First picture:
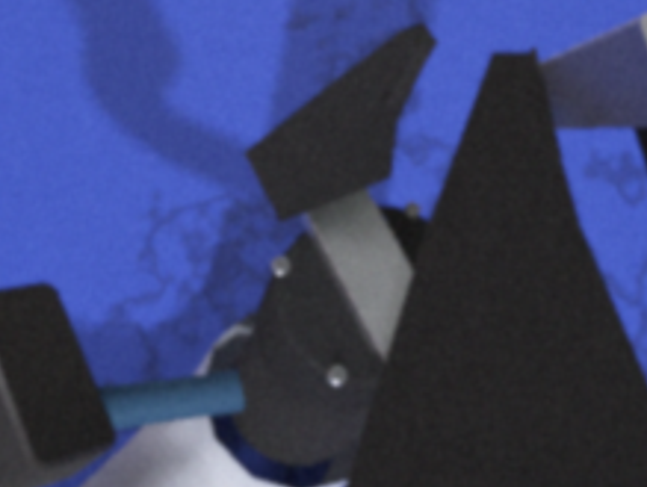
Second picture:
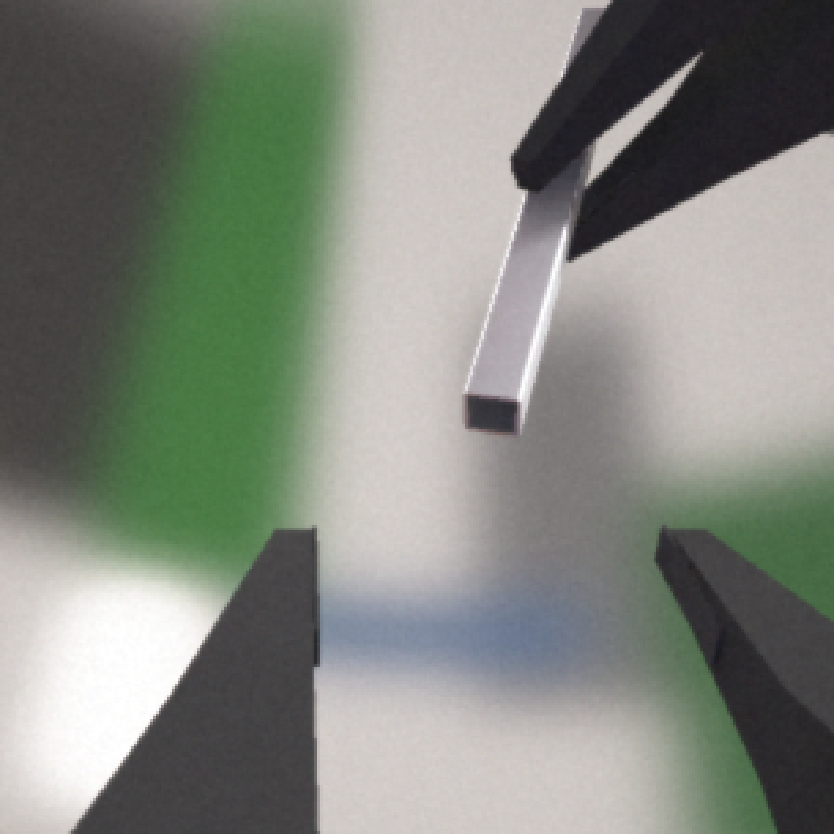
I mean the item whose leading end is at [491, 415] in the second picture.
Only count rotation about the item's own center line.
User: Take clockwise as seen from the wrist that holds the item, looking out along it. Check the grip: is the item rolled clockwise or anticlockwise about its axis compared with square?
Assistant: anticlockwise
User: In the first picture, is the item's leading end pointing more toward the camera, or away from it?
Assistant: away
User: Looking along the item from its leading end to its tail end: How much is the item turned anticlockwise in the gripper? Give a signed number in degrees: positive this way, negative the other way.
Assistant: -21
